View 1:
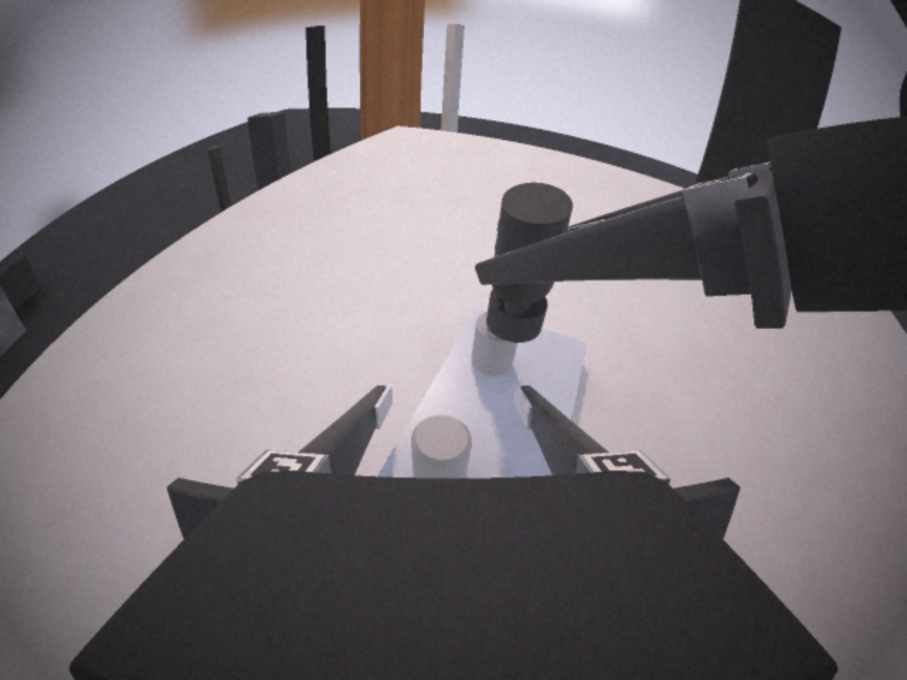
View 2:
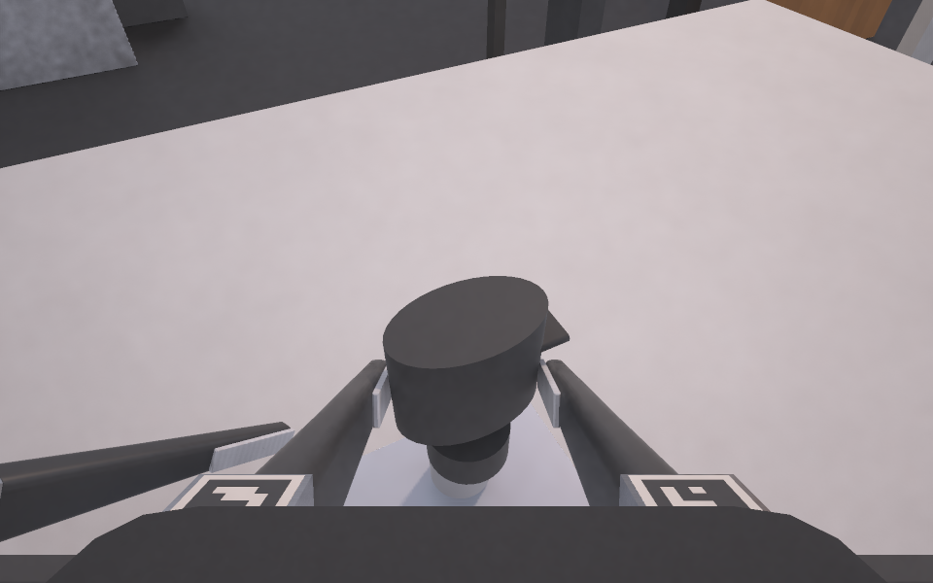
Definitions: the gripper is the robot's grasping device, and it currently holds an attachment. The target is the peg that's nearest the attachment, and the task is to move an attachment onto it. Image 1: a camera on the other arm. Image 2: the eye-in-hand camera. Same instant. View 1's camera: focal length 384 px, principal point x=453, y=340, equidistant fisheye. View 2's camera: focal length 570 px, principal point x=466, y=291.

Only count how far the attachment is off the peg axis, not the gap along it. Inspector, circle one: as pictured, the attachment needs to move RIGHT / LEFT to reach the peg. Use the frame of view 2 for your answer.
Left

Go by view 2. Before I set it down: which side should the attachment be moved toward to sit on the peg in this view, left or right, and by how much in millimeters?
Left, 2.9 millimeters

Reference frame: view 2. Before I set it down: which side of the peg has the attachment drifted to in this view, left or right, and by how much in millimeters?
Right, 2.9 millimeters

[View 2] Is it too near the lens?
Yes
